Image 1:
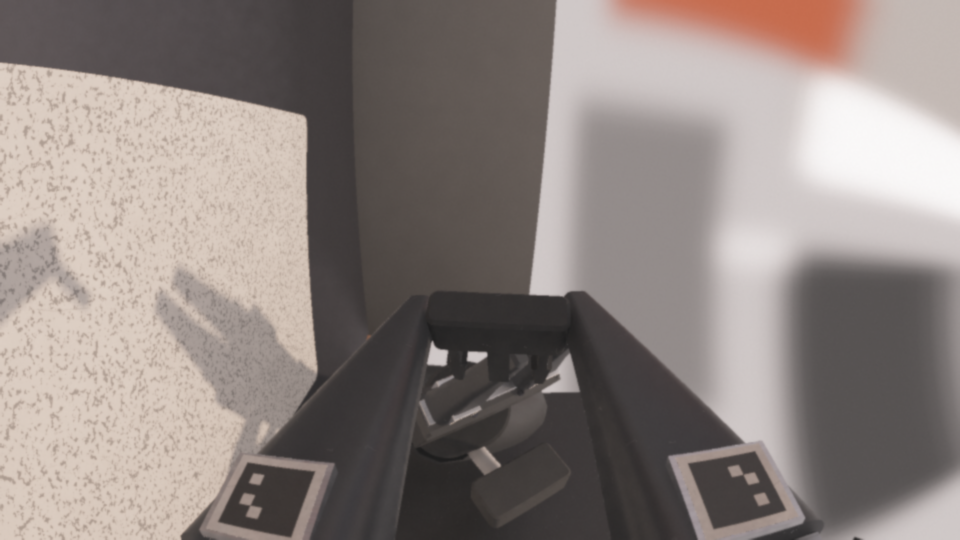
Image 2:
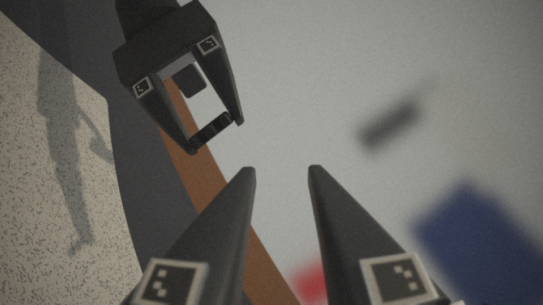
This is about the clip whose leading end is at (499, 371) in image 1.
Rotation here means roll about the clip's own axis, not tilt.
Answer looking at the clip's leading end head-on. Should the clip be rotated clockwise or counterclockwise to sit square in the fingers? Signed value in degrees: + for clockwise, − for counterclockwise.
4.9
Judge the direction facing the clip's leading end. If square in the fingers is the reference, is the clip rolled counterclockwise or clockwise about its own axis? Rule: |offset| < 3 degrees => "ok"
counterclockwise
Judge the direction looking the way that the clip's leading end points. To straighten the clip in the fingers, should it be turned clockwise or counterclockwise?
counterclockwise
